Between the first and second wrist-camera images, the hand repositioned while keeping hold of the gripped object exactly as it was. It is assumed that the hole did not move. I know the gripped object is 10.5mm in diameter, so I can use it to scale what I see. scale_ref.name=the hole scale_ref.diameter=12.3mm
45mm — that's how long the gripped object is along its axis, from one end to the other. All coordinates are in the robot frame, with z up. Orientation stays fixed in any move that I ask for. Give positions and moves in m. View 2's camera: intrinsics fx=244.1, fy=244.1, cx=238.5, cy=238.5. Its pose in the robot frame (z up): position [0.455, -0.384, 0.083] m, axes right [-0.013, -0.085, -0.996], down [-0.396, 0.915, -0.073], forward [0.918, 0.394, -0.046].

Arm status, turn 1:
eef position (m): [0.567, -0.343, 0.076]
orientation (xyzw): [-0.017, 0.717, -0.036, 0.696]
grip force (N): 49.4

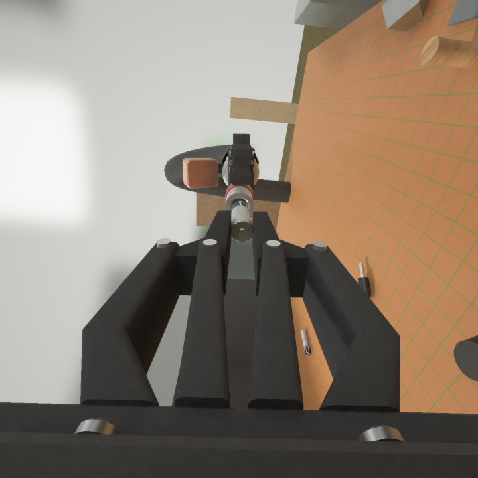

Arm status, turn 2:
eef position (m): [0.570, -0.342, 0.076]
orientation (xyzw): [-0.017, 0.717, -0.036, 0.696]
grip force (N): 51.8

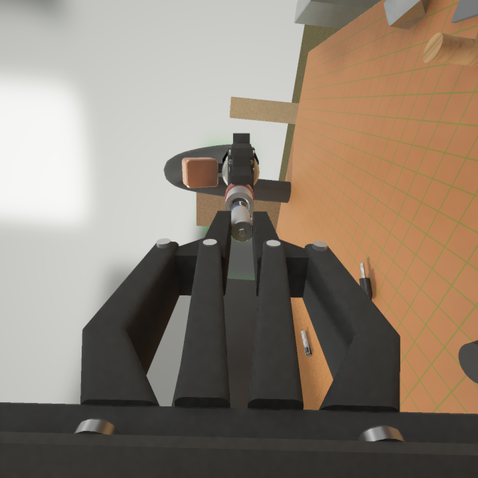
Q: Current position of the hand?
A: [0.570, -0.342, 0.076]
